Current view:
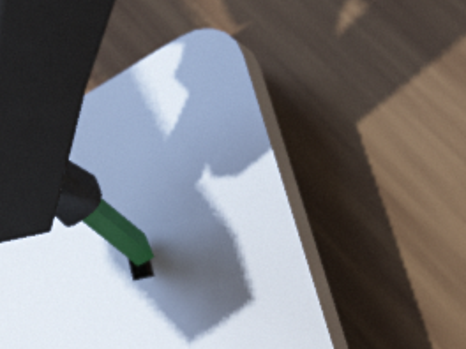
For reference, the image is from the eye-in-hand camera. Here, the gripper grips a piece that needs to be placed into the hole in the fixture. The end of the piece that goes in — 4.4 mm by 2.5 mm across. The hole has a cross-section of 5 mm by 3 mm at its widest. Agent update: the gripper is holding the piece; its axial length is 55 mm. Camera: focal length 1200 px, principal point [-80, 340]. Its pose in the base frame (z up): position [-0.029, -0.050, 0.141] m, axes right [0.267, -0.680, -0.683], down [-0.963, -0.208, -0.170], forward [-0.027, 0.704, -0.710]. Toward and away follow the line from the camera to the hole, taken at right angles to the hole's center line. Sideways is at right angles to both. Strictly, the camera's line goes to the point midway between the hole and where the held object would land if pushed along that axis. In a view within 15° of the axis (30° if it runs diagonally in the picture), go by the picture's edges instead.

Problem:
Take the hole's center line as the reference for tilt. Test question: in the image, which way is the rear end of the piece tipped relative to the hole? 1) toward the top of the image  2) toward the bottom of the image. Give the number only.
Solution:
1

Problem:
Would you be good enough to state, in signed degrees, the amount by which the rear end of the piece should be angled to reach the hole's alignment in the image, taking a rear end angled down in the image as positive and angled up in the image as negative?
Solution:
+13°

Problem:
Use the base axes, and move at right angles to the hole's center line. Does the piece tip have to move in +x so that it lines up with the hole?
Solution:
No

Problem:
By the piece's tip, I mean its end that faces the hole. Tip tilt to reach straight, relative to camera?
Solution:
10° away from the camera.

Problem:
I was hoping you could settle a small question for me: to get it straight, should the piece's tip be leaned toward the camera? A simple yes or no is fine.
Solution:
No

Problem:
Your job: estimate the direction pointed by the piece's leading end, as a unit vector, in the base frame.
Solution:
[-0.24, -0.14, -0.96]

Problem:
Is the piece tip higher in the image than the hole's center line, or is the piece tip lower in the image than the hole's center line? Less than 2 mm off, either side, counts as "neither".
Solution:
neither

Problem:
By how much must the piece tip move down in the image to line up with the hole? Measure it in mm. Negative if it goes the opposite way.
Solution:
1.5

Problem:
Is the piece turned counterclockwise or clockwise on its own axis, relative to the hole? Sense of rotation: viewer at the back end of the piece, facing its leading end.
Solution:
Counterclockwise

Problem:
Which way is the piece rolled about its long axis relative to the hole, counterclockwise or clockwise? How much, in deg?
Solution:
14° counterclockwise

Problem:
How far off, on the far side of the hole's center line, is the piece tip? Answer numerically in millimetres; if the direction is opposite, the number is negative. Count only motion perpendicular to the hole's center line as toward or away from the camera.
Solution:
-0.9

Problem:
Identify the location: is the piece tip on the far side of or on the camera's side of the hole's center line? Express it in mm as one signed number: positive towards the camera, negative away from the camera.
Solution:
0.9

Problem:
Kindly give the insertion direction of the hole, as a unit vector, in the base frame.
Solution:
[0.00, 0.00, -1.00]
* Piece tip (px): [142, 251]
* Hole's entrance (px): [139, 263]
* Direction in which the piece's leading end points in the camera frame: [0.69, 0.43, 0.59]
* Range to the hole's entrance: 15.8 cm
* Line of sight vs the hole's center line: 36°
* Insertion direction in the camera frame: [0.68, 0.17, 0.71]
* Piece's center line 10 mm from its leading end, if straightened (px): [97, 233]
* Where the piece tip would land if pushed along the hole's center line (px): [149, 254]
